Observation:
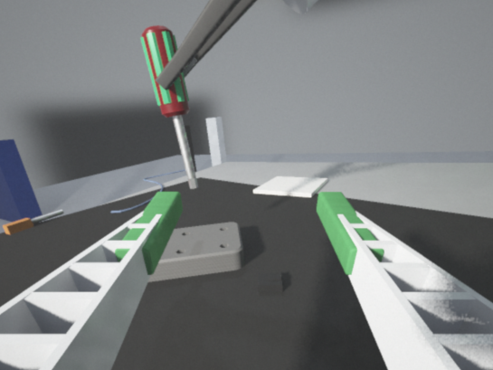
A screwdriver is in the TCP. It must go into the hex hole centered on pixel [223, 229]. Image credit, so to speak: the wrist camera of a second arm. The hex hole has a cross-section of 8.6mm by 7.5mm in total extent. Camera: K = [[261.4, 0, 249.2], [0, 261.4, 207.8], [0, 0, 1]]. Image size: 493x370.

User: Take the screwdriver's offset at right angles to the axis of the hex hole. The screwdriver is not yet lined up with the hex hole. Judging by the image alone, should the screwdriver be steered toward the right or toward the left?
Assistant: Toward the right

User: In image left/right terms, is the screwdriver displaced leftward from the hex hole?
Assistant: Yes

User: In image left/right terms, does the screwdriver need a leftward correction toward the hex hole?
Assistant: No

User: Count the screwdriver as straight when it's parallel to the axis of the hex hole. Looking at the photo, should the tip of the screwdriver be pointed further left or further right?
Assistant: It should be pointed further left.

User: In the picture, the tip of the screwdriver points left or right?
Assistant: right

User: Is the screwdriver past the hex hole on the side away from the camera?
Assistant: Yes

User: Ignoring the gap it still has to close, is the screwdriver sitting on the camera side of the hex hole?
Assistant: No

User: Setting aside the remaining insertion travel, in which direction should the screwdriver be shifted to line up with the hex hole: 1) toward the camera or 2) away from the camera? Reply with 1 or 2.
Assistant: 1
